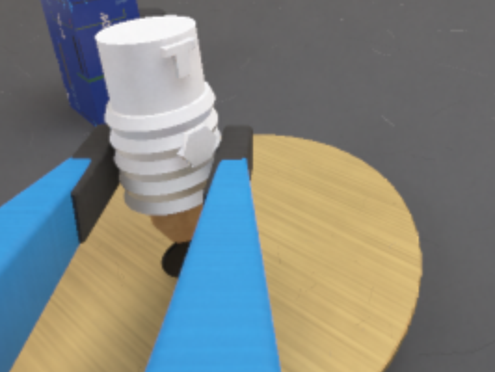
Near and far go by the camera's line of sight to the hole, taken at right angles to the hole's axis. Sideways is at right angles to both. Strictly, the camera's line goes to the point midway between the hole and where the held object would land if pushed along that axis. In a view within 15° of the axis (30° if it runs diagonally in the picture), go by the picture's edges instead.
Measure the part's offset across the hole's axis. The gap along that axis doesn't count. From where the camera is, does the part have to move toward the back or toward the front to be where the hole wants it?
front
